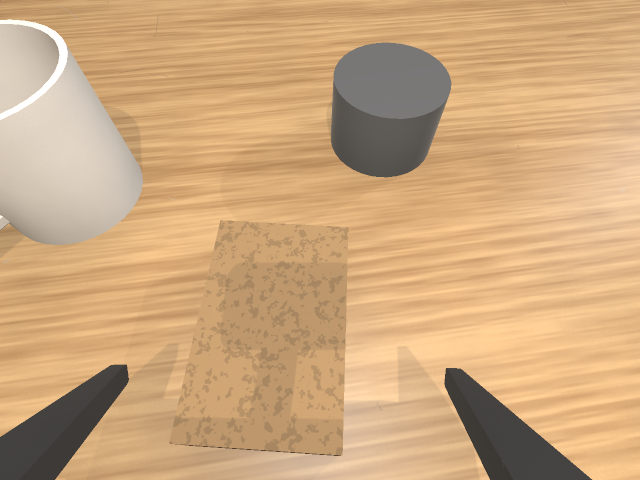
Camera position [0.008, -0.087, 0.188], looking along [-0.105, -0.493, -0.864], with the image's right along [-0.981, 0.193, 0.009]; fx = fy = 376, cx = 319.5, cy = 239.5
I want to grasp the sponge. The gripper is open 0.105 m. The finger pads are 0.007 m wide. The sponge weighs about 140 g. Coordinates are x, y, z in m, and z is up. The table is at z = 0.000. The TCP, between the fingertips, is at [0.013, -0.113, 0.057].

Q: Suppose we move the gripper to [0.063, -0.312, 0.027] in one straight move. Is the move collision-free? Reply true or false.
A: false

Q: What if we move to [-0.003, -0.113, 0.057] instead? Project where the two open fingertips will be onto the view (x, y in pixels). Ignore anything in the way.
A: [177, 362] and [490, 365]

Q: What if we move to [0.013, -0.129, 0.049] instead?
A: [140, 331] and [422, 335]
